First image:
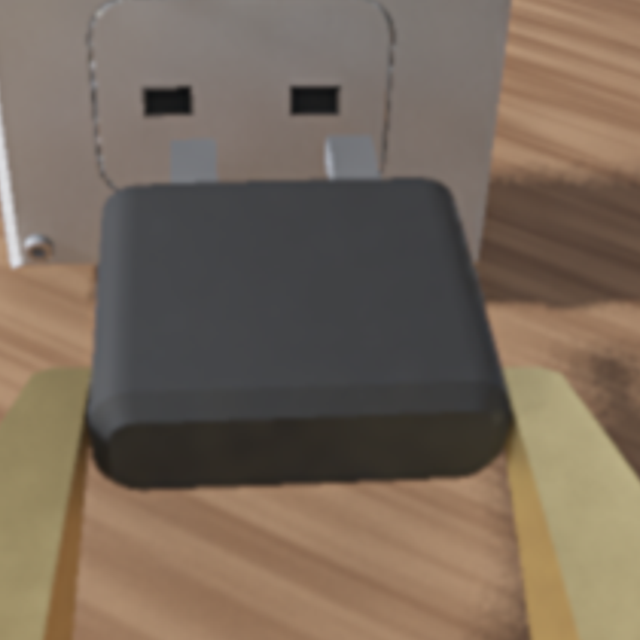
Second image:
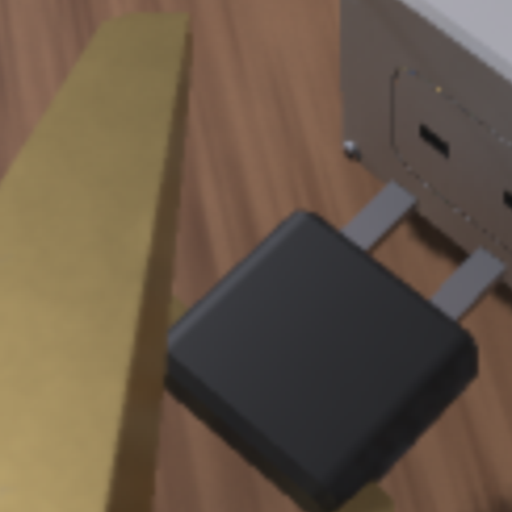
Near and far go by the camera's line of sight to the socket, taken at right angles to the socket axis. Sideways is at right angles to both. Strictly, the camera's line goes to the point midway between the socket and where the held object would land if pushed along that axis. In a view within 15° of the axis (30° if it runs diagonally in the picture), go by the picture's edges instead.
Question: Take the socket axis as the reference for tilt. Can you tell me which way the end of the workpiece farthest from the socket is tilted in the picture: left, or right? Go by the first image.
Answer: Right
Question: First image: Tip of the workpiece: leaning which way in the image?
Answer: Left
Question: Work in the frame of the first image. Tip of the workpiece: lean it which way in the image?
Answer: Right
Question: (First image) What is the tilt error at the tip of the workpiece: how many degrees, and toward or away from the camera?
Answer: 2° toward the camera
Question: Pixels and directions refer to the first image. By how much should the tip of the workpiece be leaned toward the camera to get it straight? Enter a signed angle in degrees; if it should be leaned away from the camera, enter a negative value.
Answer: -2°
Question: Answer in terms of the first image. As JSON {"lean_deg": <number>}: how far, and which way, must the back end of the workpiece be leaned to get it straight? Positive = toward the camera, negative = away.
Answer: {"lean_deg": 2}
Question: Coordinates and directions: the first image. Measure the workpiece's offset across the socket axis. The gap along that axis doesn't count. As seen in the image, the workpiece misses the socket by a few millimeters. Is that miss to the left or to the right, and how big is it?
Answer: To the right, 4.1 mm
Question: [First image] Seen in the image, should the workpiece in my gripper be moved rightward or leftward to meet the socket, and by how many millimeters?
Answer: Leftward, 4.1 mm
